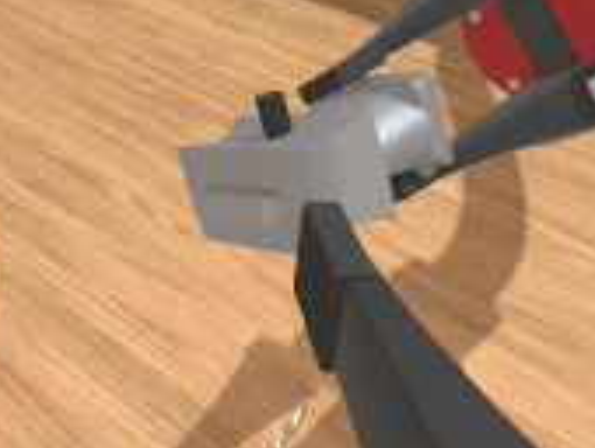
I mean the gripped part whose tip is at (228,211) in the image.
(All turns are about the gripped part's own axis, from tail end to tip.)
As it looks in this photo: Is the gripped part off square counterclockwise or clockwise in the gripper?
Clockwise
